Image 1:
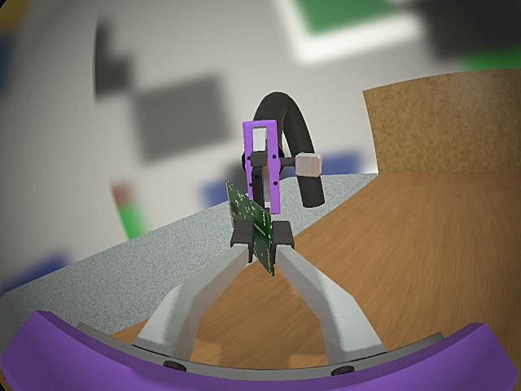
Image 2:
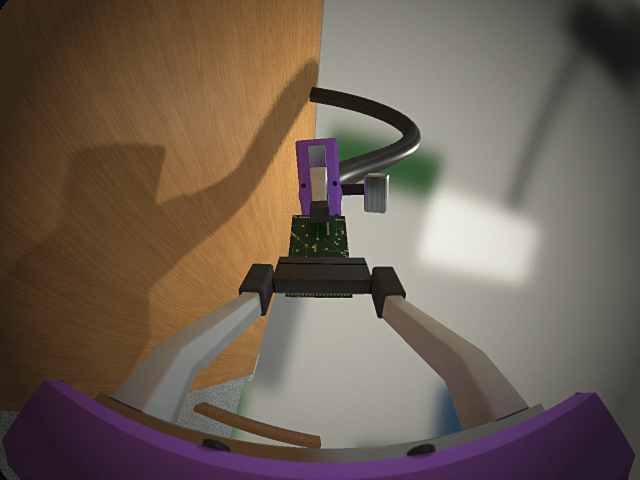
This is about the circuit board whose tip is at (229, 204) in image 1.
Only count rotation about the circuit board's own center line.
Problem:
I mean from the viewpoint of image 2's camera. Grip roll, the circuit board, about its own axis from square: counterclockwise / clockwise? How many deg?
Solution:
6.5° clockwise
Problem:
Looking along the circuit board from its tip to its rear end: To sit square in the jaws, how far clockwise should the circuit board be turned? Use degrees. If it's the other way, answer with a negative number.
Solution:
-6.5
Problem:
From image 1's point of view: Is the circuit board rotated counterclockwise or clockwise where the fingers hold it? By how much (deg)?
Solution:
6.5° counterclockwise
